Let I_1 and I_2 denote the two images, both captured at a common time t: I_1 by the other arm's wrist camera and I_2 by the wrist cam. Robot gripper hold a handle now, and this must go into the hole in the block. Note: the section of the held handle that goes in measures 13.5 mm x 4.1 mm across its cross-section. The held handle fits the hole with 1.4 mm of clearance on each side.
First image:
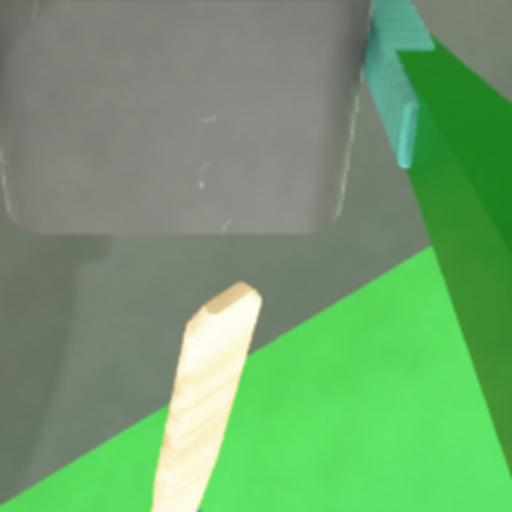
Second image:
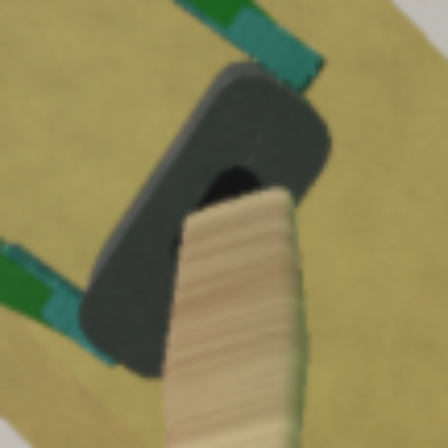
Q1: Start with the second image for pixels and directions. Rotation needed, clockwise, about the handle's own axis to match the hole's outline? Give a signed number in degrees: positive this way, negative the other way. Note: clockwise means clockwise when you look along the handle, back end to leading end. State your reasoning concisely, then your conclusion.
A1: Across its leading end, its midline runs from (207, 218) to (271, 199)
Matched to the hole, that would run from (220, 236) to (259, 181)
So it's rolled about 38° clockwise
Final answer: -38
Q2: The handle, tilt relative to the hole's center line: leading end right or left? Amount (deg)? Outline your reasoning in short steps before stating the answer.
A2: Leading end at (239, 208)
50 mm back along its center line: (236, 348)
If it were straight, that would be at (251, 288)
The difference has a component of 15.5 px left
At about 11.03 px/mm, that's 15.5 / 11.03 = 1.4 mm
Its back end leans asin(1.4 / 50) = 2° that way, so its leading end points right
Final answer: right, 2°
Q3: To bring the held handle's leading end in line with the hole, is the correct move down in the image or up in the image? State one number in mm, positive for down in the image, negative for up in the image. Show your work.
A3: Leading end at (239, 208), hole at (217, 221)
Gap along the axis ≈ 24.8 mm
Pushed straight in, it lands at (235, 182)
Its miss has a component of 38.8 px up in the image
Scale that way ≈ 7.46 px/mm
Offset = 38.8 / 7.46 = 5.2 mm
Final answer: 5.2
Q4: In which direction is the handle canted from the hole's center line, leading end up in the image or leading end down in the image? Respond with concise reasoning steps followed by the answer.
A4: Leading end at (239, 208)
50 mm back along its center line: (236, 348)
If it were straight, that would be at (251, 288)
The difference has a component of 60.0 px down in the image
At about 10.86 px/mm, that's 60.0 / 10.86 = 5.5 mm
Its back end leans asin(5.5 / 50) = 6° that way, so its leading end points up in the image
Final answer: up
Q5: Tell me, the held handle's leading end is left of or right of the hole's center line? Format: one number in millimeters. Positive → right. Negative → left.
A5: 2.5
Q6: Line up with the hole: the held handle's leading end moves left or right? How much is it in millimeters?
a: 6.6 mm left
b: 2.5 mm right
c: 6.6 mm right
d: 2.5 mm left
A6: d
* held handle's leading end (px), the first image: (228, 298)
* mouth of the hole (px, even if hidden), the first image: (191, 178)
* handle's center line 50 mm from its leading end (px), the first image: (188, 458)
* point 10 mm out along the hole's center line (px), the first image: (190, 227)
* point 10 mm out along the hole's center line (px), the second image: (217, 233)
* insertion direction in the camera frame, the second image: [-0.02, -0.32, 0.95]
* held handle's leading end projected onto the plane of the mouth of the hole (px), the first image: (234, 183)
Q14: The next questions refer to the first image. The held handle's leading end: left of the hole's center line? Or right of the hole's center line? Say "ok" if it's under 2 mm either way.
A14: right
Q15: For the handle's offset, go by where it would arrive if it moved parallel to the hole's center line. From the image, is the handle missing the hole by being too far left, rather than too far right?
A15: No
